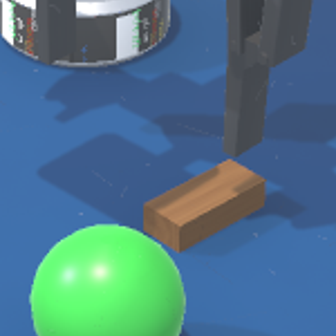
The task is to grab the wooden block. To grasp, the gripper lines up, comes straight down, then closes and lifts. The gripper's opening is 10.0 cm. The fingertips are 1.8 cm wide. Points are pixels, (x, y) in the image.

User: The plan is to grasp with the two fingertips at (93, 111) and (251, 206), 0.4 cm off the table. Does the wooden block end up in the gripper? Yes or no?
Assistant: No
